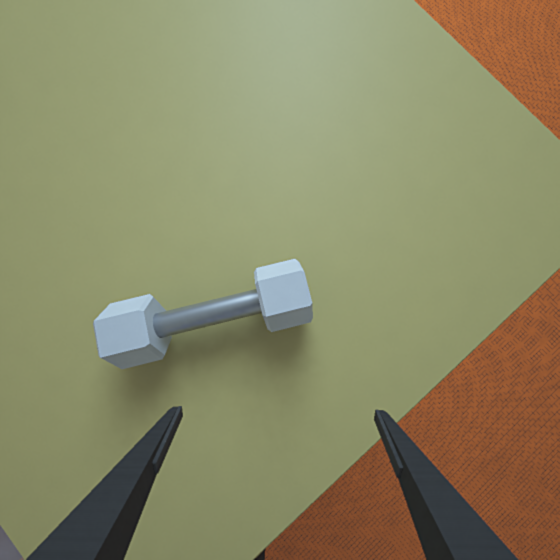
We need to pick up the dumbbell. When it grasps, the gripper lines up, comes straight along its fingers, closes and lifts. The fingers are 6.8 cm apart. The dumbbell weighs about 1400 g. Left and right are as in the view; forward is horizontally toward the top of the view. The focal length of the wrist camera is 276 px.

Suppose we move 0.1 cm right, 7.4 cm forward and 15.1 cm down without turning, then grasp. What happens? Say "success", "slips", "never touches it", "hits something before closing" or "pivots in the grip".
slips

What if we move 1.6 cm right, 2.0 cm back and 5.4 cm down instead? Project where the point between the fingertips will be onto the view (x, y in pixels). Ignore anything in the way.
(308, 414)
